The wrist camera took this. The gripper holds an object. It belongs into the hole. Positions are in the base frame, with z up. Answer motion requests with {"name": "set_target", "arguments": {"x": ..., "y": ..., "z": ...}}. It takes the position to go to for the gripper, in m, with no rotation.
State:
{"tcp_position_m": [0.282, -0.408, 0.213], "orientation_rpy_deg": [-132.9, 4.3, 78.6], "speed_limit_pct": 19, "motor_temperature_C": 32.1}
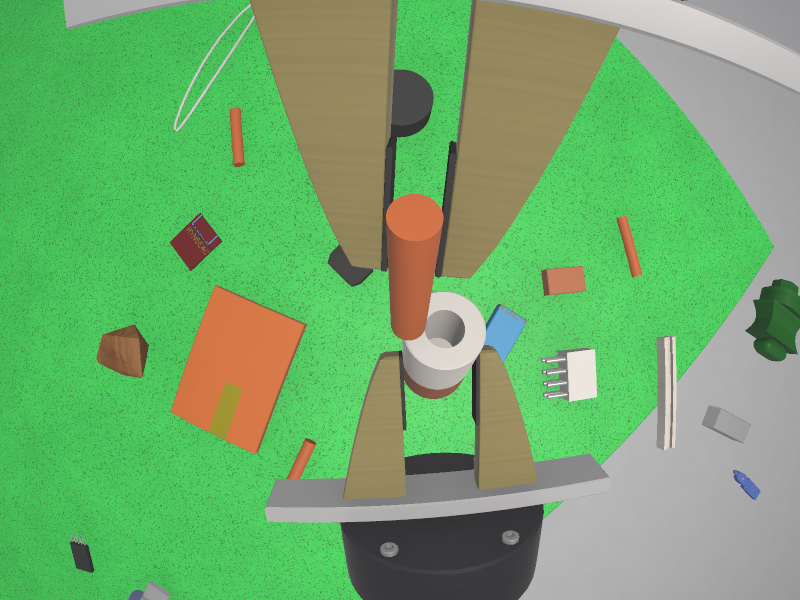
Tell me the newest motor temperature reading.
32.1 C
